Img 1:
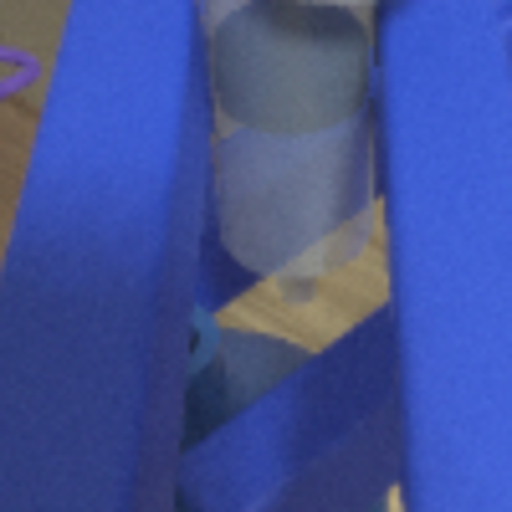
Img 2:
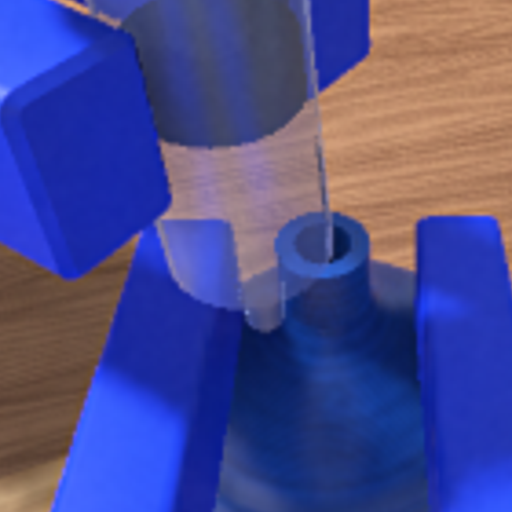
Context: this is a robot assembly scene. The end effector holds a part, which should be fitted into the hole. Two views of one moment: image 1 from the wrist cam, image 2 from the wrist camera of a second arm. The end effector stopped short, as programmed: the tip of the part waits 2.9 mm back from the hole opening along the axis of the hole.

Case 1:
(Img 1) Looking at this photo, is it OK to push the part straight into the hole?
Not yet. Tilt the part's back end 2° left, pivoting on its tip. Move the part 1.61 cm left and 0.14 cm toward the camera. Then guide it straight in.
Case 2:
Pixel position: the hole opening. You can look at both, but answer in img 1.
[165, 341]
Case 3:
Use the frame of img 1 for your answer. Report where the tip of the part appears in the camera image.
[299, 291]
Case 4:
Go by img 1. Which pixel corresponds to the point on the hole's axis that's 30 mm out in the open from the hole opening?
[129, 156]
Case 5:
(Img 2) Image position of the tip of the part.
[266, 316]
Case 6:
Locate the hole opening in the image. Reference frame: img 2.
[322, 243]
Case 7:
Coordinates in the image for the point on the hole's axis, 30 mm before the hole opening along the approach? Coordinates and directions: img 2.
[306, 47]
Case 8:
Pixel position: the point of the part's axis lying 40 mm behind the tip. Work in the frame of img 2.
[205, 21]
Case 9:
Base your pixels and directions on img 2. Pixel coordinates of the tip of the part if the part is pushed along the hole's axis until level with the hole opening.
[268, 332]
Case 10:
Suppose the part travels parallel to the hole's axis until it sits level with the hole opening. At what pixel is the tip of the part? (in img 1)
[300, 307]
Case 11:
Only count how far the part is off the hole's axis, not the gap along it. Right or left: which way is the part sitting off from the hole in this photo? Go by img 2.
left
